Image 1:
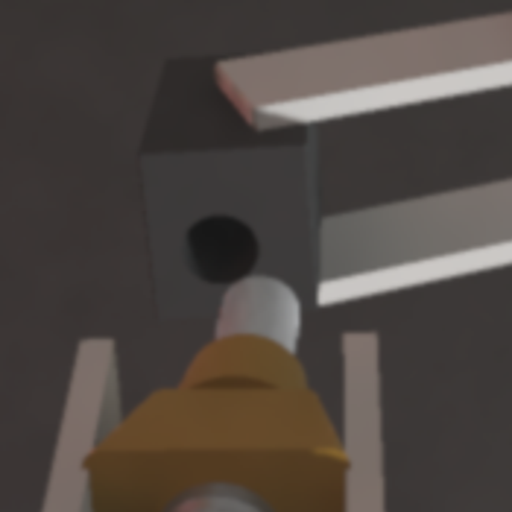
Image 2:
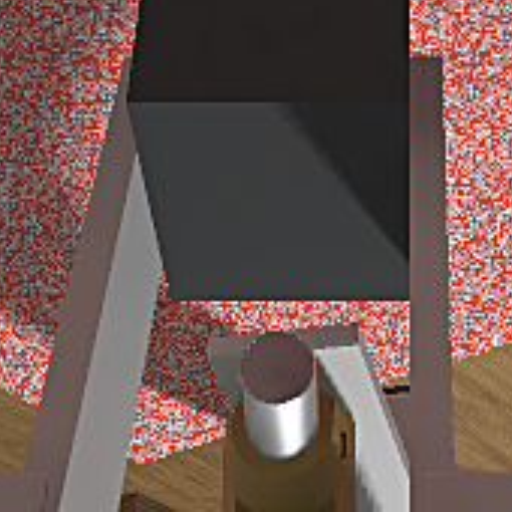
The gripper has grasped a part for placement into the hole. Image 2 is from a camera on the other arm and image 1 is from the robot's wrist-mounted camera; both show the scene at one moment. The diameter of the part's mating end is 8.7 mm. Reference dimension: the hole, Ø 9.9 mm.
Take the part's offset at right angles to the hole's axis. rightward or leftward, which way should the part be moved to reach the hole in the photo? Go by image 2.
rightward
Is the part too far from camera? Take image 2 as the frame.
No
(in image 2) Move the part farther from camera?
Yes
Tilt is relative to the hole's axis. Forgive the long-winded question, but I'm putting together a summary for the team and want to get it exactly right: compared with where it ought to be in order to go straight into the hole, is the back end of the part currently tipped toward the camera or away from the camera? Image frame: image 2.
Away
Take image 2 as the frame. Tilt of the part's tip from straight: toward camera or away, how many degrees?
Toward, 2°
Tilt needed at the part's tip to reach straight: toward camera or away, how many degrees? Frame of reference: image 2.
Away, 2°
